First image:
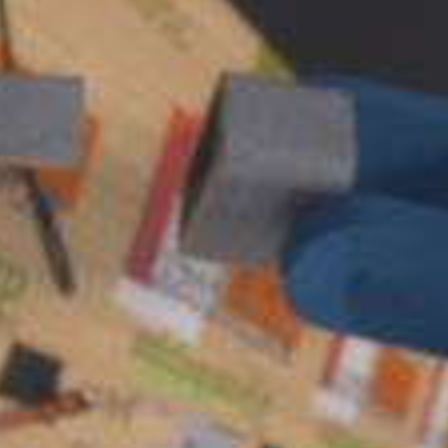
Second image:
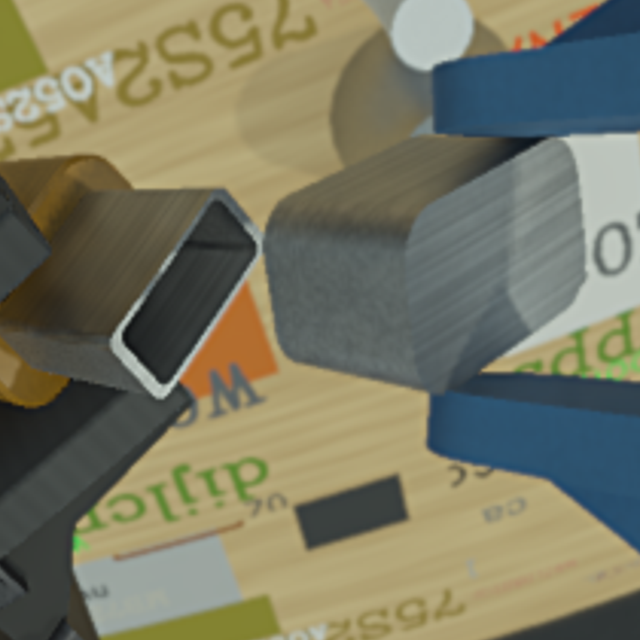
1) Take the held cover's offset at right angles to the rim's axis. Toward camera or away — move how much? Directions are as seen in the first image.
7.7 mm toward the camera.
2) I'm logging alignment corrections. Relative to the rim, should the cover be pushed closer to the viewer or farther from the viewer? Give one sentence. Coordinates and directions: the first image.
It should be pushed closer to the viewer.
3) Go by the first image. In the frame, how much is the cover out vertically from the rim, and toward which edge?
3.2 mm, toward the bottom edge
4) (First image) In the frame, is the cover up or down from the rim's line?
It's down from the line in the frame.
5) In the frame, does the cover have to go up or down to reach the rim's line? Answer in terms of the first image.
It has to go up in the frame.
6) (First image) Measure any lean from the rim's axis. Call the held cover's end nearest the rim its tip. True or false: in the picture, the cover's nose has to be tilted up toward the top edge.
False
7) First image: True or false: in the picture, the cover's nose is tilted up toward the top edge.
True
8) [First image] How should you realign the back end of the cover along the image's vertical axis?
Tilt it up
